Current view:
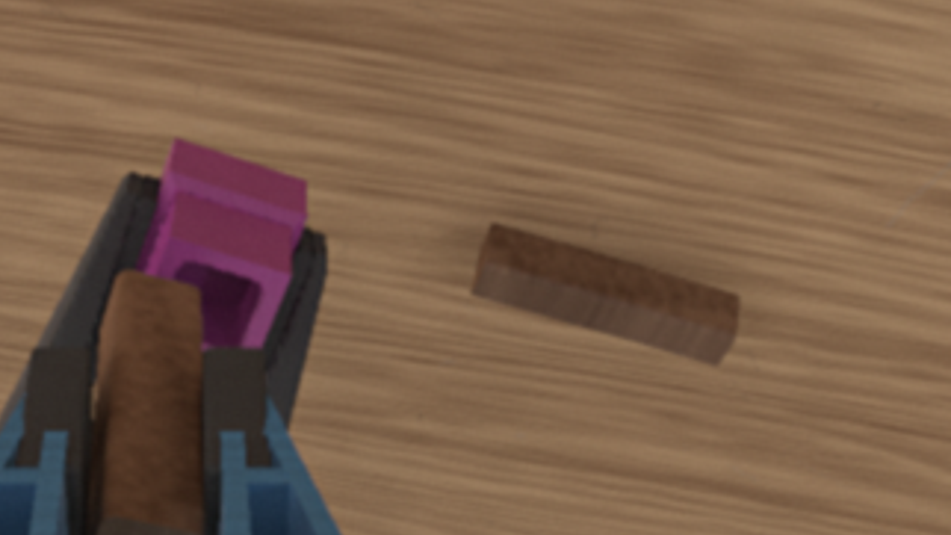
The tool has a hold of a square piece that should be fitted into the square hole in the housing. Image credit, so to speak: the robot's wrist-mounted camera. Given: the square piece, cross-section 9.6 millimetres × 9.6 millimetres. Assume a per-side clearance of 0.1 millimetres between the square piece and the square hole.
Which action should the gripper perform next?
Tilt the square piece's tail end 4 degrees left, pivoting on its tip. Roll it 2 degrees clockwise, as seen from its tail end. Move the square piece 7 mm right and 1 mm away from the camera. Then guide it straight in.
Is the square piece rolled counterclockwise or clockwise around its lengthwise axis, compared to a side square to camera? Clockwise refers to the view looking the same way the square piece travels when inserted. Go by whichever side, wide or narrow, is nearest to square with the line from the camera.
Clockwise
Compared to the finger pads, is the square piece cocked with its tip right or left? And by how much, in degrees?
0 degrees
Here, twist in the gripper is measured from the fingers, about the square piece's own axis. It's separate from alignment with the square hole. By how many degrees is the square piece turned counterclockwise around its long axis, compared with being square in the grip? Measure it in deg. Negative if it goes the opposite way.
-16
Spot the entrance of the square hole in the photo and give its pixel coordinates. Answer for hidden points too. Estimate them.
(210, 308)
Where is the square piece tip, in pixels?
(150, 313)
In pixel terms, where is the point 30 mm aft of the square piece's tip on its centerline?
(145, 480)
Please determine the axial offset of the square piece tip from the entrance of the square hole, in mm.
5 mm
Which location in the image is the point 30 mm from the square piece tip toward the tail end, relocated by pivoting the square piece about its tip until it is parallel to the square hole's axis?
(125, 474)
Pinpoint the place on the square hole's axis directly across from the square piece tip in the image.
(208, 329)
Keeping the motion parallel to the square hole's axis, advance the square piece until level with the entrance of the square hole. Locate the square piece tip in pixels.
(153, 292)
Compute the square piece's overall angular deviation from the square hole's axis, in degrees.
4 degrees
